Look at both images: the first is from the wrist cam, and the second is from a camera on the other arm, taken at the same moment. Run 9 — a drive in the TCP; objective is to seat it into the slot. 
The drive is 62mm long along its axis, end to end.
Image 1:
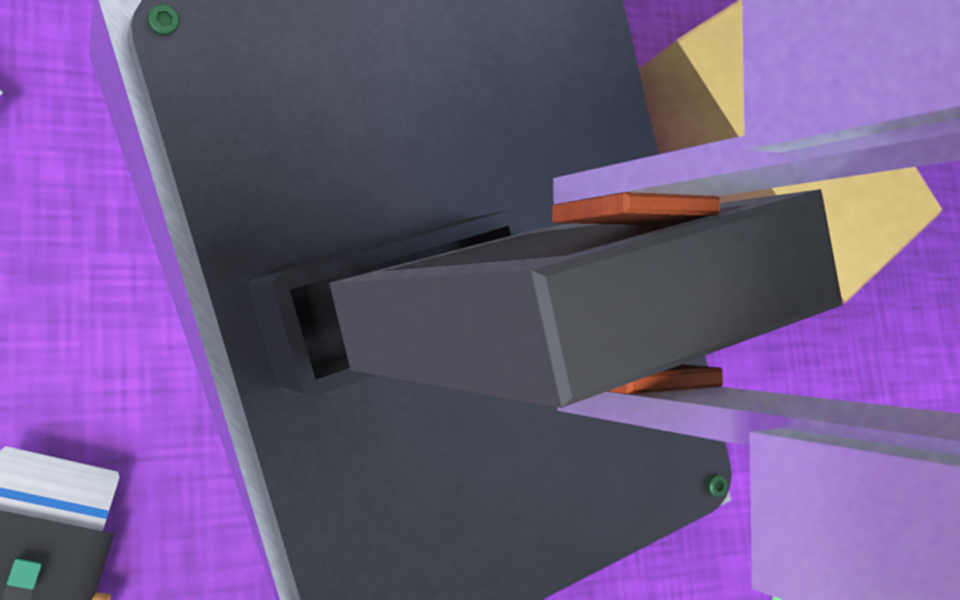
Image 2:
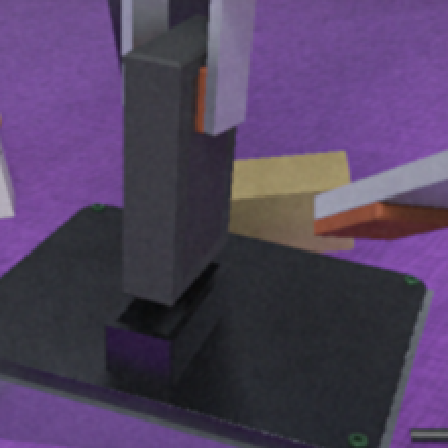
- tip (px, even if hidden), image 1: (451, 294)
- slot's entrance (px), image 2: (171, 290)

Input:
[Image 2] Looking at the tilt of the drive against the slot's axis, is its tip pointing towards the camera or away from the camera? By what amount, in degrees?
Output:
0°
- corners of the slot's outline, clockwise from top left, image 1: (289, 289), (508, 225), (529, 306), (315, 380)
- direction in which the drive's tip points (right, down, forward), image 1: [-0.46, 0.00, 0.89]
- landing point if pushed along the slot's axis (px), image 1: (437, 295)
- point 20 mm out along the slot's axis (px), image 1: (471, 297)
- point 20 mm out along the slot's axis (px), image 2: (174, 226)

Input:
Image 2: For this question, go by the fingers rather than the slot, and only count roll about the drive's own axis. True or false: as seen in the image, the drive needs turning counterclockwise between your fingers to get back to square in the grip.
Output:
False

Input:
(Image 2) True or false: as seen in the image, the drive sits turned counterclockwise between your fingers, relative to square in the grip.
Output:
True
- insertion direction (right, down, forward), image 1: [-0.46, 0.00, 0.89]

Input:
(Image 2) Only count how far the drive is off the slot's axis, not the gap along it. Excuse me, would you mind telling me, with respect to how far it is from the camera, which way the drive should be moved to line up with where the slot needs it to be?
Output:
Nearer the camera

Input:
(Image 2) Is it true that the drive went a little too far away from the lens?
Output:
Yes
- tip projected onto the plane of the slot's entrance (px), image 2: (178, 285)
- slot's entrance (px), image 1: (417, 298)
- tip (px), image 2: (178, 267)

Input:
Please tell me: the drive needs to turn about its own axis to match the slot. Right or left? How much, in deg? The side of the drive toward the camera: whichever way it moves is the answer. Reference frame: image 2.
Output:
right, 2°

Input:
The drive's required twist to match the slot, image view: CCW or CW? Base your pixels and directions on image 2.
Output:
CCW
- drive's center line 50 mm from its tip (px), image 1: (637, 290)
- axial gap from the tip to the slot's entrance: 5.6 mm
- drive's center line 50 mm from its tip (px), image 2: (186, 88)
